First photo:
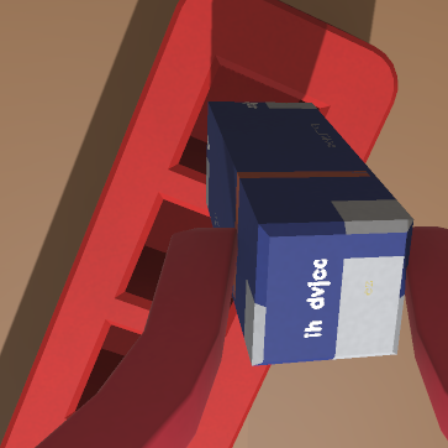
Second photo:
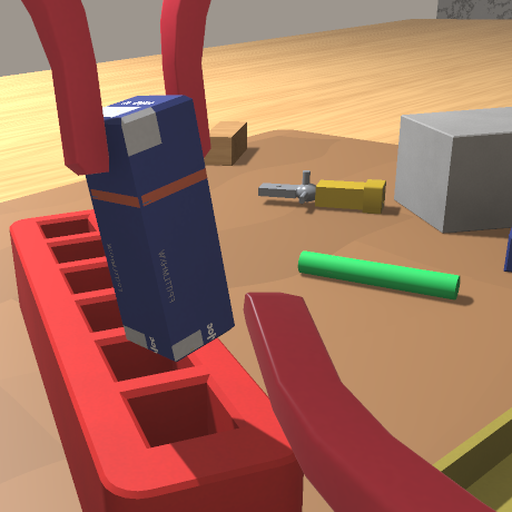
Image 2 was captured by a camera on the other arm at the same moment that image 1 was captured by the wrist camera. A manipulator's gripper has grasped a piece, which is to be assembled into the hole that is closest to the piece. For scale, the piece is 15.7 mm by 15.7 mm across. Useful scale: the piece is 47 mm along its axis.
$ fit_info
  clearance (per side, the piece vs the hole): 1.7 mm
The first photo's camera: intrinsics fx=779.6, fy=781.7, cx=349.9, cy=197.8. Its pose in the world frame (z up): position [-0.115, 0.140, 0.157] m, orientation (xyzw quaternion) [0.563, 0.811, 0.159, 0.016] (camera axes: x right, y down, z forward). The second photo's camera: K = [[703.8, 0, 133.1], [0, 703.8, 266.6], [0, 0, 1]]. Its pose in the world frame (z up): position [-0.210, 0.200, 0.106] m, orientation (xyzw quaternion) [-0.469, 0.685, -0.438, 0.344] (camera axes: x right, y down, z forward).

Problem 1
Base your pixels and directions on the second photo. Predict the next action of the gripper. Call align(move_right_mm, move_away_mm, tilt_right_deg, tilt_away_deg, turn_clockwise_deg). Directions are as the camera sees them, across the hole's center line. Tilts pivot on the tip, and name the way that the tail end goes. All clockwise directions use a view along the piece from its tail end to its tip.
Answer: align(-0.6, 1.8, 9, 0, 21)

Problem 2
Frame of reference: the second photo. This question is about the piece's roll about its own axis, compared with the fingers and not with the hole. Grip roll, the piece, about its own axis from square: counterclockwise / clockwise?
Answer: clockwise
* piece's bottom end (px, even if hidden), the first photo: (257, 150)
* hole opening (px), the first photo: (249, 137)
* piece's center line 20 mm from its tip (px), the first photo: (282, 198)
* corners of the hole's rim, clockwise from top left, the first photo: (219, 65), (320, 109), (277, 205), (177, 165)
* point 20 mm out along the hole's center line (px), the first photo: (253, 164)
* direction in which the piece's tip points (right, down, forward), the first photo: [-0.27, -0.37, 0.89]
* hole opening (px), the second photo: (180, 408)
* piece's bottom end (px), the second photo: (180, 336)
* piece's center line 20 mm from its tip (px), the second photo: (160, 246)
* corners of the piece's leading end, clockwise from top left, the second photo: (134, 342), (184, 314), (228, 330), (176, 362)
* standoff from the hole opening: 18.2 mm
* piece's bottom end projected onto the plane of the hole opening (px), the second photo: (183, 412)
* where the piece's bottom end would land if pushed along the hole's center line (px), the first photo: (253, 127)

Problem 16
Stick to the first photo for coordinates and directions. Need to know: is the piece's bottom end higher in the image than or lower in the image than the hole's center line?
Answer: higher

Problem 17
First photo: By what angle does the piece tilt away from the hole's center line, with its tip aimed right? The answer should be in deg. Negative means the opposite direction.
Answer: -7

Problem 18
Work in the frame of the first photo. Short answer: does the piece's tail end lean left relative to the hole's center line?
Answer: no
